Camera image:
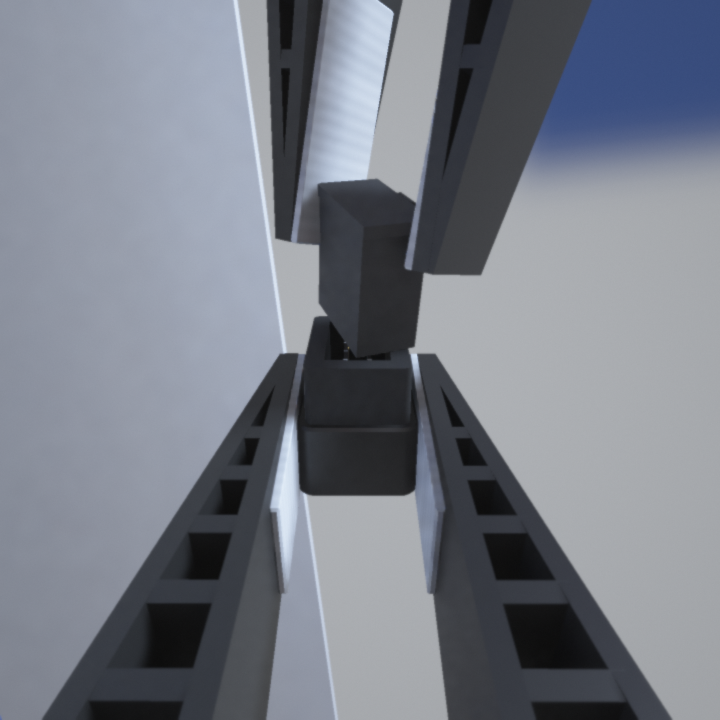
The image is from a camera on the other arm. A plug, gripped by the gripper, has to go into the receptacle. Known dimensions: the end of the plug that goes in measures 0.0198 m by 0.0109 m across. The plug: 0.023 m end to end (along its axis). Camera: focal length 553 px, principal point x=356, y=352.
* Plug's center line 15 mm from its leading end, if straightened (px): x=364, y=243
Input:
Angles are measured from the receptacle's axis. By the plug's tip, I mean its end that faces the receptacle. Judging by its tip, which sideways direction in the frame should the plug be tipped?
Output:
Right
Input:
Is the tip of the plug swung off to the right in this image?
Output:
No.
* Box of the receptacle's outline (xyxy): [324, 321, 391, 360]
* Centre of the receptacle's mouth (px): x=357, y=339
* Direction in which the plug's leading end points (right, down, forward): [-0.04, 0.83, 0.55]
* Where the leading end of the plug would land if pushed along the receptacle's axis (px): x=363, y=336
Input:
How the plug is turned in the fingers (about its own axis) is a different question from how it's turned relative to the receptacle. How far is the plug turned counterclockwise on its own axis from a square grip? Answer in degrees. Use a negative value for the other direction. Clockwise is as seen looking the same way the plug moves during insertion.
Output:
-31
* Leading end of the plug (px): x=363, y=325
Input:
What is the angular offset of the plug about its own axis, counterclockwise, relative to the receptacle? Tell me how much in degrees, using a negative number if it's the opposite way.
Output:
+22
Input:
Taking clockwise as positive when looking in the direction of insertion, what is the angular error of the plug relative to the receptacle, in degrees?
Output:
-22°
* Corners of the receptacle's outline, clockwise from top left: x=329, y=321, x=385, y=321, x=391, y=360, x=324, y=360
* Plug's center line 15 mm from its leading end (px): x=368, y=248
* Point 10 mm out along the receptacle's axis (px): x=357, y=285
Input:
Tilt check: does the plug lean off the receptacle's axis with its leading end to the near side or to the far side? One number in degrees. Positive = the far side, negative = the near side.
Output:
+12
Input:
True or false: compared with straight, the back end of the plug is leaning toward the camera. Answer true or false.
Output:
true
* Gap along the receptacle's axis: 2.2 mm
